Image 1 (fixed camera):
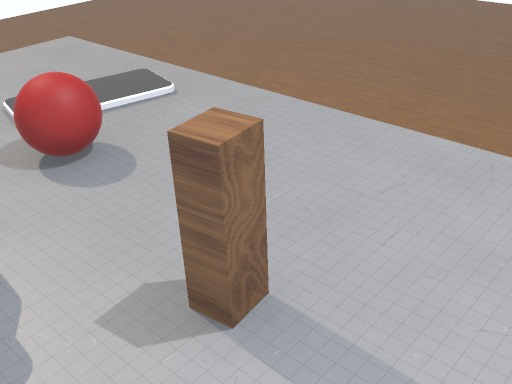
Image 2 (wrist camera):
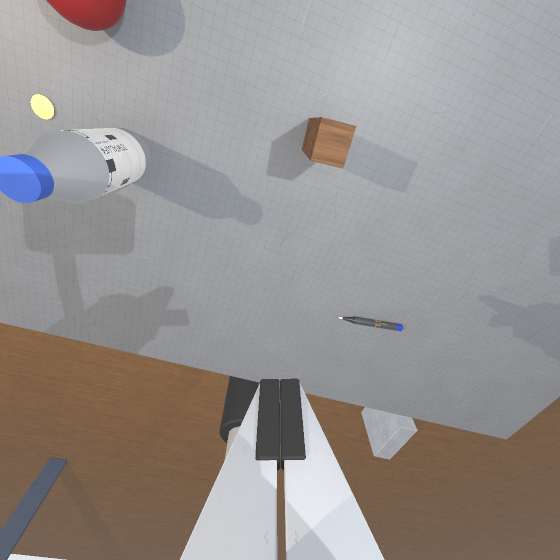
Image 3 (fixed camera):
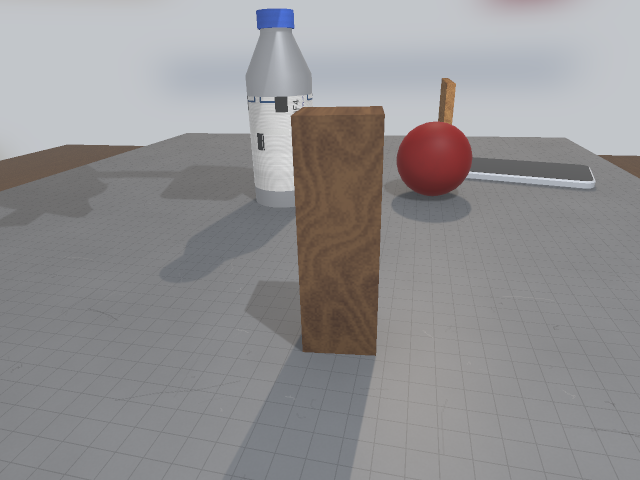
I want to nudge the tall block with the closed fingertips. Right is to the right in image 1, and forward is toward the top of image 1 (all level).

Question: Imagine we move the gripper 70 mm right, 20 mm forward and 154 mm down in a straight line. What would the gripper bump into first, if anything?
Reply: Nothing
